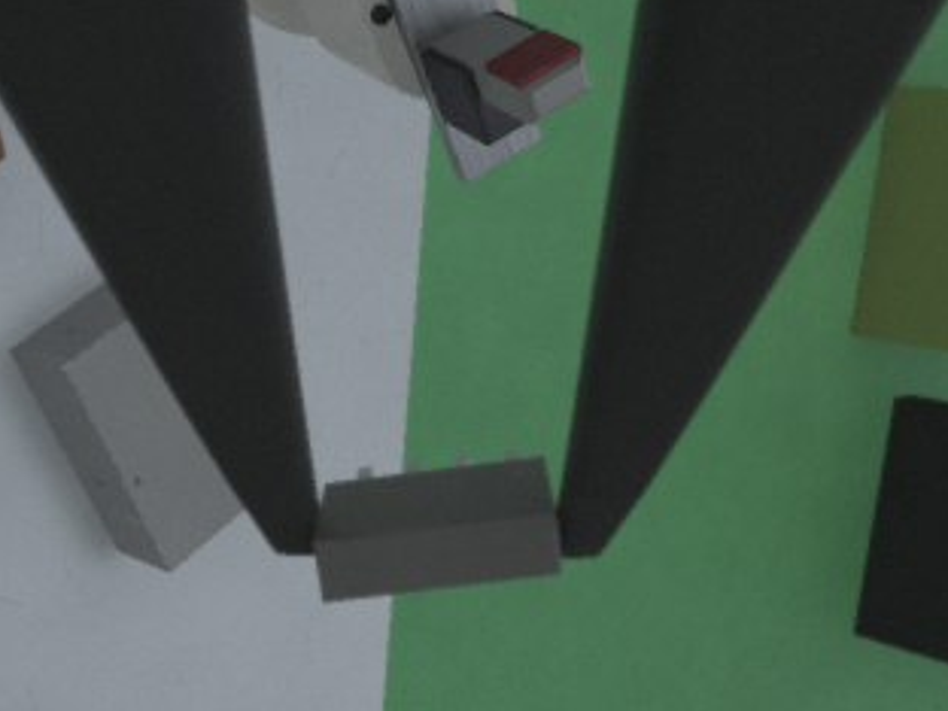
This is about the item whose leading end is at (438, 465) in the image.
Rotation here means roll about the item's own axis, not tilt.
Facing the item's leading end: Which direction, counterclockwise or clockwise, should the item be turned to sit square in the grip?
Counterclockwise

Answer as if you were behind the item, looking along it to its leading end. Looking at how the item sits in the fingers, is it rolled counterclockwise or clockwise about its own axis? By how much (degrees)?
8 deg counterclockwise
